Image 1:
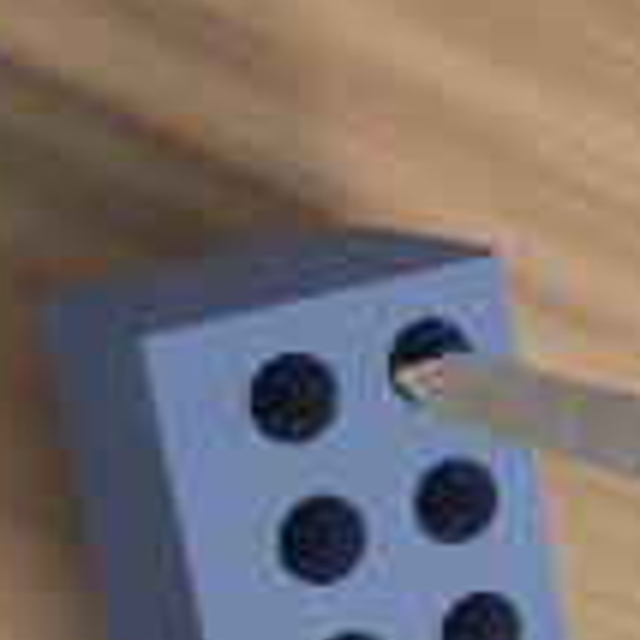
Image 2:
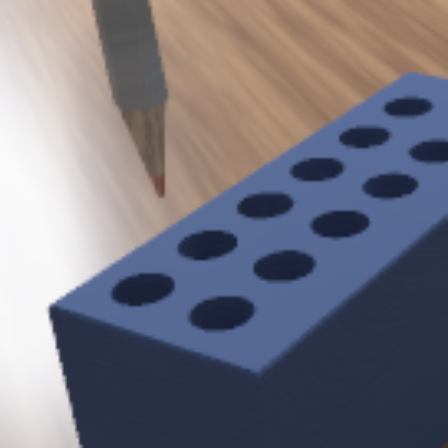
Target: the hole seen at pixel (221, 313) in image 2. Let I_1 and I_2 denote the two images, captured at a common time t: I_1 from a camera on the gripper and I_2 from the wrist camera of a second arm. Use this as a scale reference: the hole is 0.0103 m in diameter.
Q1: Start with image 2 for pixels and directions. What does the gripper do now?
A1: Shift the grasped part 6 mm to the right. Then guide it straight in.
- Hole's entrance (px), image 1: (294, 398)
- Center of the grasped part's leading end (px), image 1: (394, 374)
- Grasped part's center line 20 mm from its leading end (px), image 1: (481, 396)
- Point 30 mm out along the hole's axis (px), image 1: (396, 438)
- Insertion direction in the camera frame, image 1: [-0.49, -0.12, 0.87]
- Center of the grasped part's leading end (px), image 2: (161, 196)
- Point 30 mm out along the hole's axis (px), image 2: (194, 134)
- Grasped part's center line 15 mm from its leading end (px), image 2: (141, 99)
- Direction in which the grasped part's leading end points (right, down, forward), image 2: [0.09, 0.86, 0.50]
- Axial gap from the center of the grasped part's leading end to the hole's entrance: 21 mm
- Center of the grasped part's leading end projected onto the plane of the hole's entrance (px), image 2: (182, 319)
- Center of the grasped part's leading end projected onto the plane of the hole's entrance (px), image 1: (323, 351)
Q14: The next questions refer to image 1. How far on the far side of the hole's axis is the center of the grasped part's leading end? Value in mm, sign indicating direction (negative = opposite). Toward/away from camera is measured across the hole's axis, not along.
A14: +1
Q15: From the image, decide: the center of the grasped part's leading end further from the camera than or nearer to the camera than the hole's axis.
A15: Further
